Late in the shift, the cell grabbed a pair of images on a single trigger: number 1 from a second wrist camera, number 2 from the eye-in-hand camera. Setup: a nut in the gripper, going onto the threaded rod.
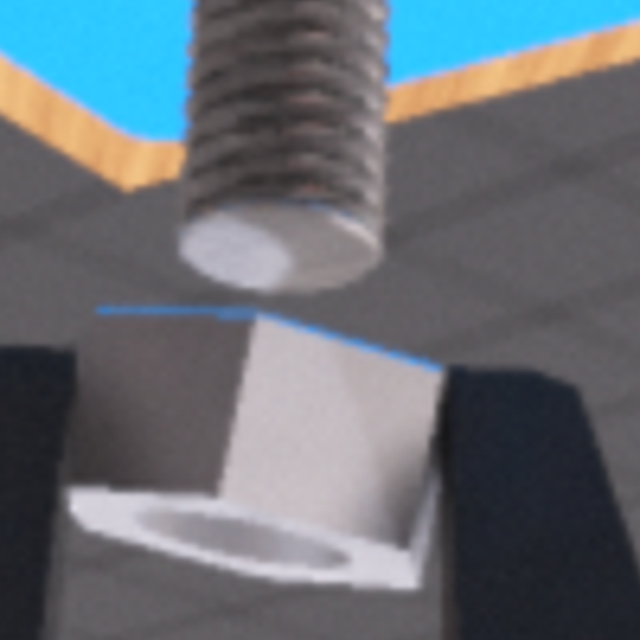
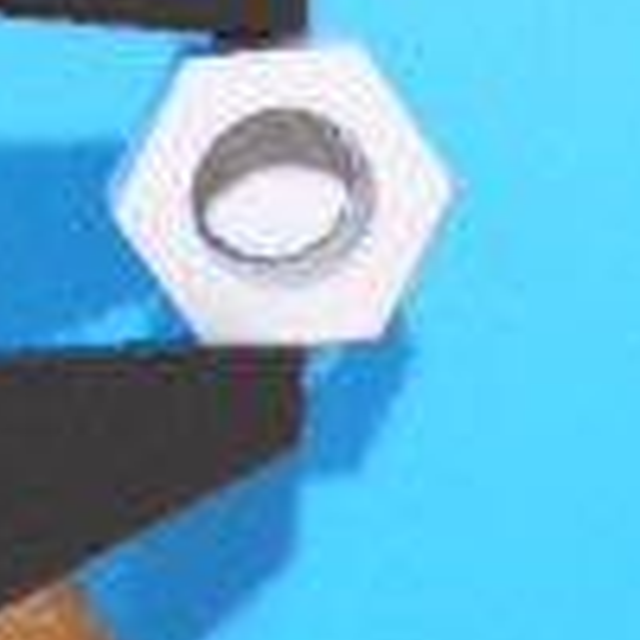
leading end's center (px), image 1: [276, 361]
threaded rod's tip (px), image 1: [279, 253]
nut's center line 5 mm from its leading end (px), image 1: [255, 465]
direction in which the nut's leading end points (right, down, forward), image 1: [0.20, -0.94, 0.27]
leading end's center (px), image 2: [267, 175]
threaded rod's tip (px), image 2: [270, 177]
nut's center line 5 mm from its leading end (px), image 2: [276, 189]
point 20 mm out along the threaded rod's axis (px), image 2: [256, 176]
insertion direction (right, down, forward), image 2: [0.02, -0.02, 1.00]
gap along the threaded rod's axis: 5 mm
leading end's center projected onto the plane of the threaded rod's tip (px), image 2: [270, 176]
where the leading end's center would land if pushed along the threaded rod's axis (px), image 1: [281, 254]
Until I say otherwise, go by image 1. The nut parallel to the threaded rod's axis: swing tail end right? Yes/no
yes
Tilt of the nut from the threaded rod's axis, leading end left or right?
right
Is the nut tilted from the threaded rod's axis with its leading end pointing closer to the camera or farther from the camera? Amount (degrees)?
closer, 9°
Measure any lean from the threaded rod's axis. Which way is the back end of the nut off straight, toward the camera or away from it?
Away from the camera, by 9°.
